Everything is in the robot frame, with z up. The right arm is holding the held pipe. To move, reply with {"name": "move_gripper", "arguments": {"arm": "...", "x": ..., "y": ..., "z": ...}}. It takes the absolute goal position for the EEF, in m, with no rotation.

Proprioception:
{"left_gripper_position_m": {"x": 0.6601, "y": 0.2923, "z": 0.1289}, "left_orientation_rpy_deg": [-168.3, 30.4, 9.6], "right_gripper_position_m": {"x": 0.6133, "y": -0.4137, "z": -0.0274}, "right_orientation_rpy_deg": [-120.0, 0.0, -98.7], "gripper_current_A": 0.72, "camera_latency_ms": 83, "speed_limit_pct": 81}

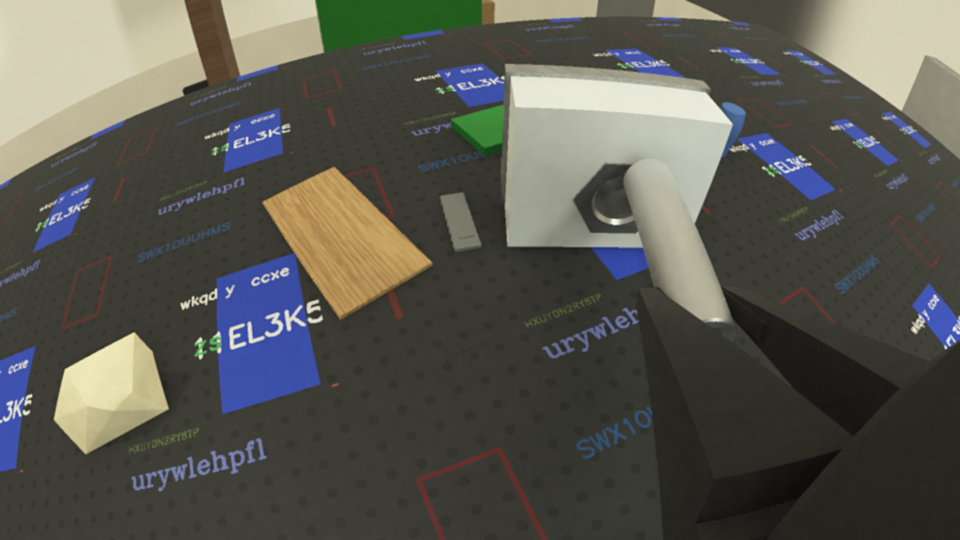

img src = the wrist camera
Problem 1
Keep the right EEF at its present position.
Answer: {"name": "move_gripper", "arguments": {"arm": "right", "x": 0.6133, "y": -0.4137, "z": -0.0274}}
